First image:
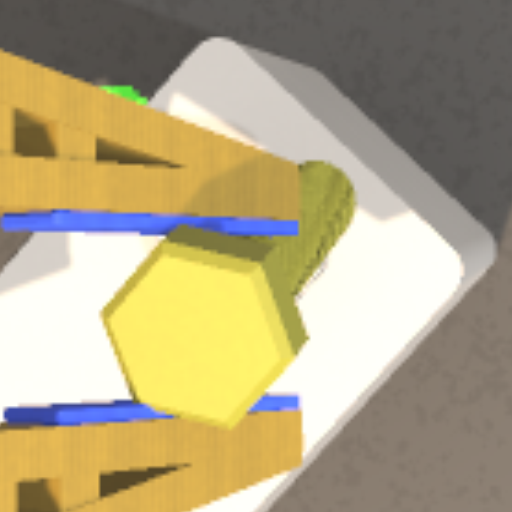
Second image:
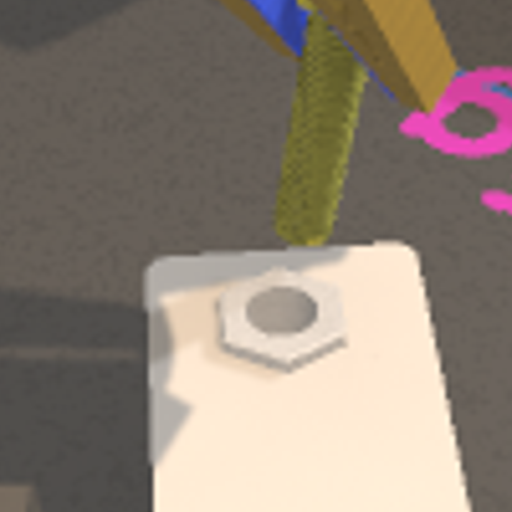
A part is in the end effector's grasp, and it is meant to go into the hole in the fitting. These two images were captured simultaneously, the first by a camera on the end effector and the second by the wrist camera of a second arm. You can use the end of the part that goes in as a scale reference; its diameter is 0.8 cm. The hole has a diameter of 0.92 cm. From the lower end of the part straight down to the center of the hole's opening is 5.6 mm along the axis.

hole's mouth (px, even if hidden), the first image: (236, 248)
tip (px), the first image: (317, 199)
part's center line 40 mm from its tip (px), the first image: (215, 314)
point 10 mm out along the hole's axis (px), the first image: (213, 253)
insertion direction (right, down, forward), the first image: [0.10, -0.07, 0.99]
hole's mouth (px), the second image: (282, 311)
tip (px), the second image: (302, 225)
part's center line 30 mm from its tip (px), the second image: (335, 54)
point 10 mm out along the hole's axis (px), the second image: (281, 250)
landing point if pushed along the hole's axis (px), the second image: (302, 258)
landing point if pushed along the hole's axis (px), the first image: (327, 199)

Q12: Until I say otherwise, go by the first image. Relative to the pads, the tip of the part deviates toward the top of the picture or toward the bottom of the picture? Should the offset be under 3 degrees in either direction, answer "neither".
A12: up

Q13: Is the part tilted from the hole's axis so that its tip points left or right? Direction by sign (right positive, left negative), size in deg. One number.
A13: 1

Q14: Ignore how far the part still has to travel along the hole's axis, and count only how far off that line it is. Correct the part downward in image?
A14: Yes

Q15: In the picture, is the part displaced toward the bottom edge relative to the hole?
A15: No

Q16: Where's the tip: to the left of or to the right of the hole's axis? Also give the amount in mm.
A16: right, 9.2 mm

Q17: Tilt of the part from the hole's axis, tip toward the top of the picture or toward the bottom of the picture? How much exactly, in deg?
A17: up, 11 degrees

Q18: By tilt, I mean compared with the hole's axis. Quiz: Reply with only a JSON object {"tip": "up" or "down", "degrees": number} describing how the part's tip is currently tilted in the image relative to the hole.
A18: {"tip": "up", "degrees": 11}

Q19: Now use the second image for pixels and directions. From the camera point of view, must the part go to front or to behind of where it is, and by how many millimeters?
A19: To front, 10.1 mm
